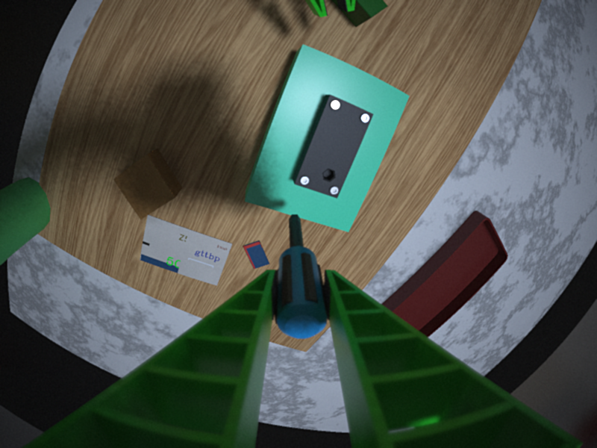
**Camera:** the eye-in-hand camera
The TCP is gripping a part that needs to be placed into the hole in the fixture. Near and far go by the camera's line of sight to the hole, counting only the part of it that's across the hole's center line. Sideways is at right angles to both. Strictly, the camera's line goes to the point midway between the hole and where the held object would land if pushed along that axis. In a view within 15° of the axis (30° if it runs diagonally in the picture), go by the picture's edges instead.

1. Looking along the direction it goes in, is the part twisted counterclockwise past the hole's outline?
Yes.
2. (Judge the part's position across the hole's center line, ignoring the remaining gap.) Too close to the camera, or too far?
Too far.
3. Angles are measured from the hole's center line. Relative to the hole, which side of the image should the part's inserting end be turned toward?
Left
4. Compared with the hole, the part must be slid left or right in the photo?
Right
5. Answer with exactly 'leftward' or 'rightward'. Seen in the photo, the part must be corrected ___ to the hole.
rightward
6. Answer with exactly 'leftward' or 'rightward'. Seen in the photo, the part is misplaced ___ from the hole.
leftward
